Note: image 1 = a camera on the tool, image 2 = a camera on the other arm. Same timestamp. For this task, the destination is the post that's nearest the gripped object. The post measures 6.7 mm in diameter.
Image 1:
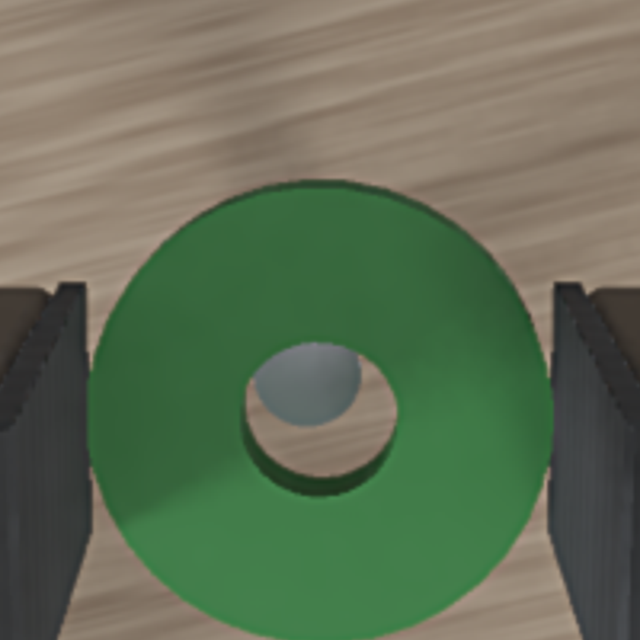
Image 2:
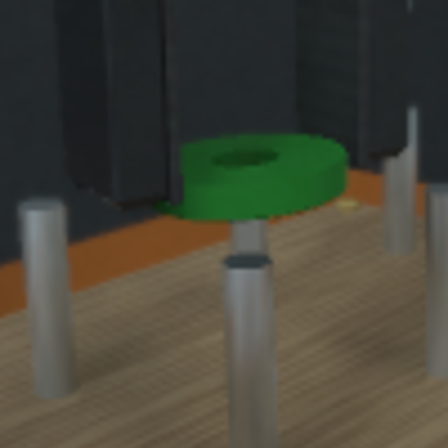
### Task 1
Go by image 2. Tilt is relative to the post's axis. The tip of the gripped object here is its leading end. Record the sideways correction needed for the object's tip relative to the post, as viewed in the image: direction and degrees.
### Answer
Left, 3°

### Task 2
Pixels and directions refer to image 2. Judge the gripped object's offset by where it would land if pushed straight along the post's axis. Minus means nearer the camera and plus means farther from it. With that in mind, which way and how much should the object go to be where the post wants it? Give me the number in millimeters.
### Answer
-0.9 mm

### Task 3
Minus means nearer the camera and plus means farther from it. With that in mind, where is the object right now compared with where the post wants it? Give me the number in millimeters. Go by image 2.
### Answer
+0.9 mm

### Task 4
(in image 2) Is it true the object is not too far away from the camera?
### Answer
No
